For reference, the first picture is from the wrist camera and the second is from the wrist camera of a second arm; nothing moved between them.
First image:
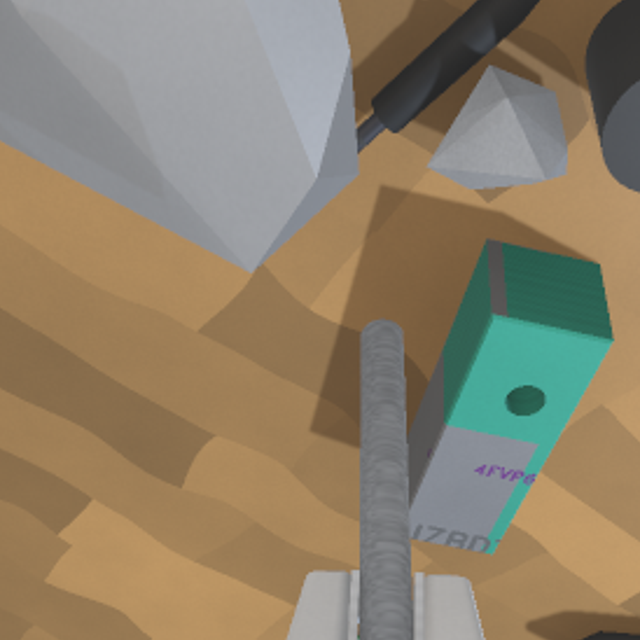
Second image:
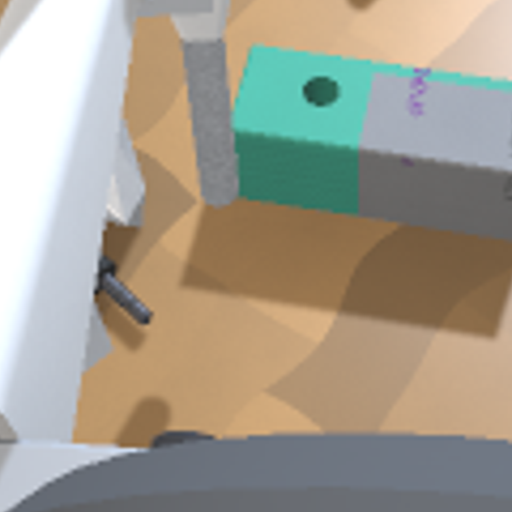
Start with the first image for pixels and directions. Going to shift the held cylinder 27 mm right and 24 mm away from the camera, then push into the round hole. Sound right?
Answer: No. Swing the held cylinder's tail end 2 degrees left, pivoting on its tip. Then make that move, and push it straight in.
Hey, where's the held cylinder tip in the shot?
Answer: [382, 336]
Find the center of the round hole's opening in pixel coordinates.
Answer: [525, 401]
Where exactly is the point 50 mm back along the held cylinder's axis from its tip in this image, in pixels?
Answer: [385, 542]
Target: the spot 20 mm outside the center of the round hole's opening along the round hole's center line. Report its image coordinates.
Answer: [531, 471]
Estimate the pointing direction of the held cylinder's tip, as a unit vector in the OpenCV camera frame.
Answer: [0.05, -0.78, 0.62]
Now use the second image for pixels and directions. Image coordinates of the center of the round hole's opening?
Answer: [321, 91]
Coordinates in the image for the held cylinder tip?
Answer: [219, 190]
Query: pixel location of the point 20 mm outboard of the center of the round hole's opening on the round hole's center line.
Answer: [319, 32]
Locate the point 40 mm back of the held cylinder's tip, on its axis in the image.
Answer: [205, 58]
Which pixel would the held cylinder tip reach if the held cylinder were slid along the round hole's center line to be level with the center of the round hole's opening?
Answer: [222, 211]
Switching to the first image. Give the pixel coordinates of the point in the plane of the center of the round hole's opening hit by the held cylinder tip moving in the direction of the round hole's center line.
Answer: [383, 310]
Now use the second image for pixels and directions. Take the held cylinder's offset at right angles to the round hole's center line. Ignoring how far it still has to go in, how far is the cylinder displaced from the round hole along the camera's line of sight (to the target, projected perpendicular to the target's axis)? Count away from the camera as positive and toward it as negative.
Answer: -29 mm
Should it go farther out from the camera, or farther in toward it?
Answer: Farther out from the camera, 29 mm.
